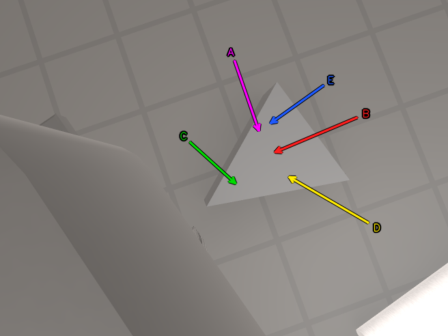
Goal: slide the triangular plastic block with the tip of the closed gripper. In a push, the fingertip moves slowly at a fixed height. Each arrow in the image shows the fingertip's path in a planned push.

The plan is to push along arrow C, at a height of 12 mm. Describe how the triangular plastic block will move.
It slides, and turns counterclockwise by about 25° (seen from above).
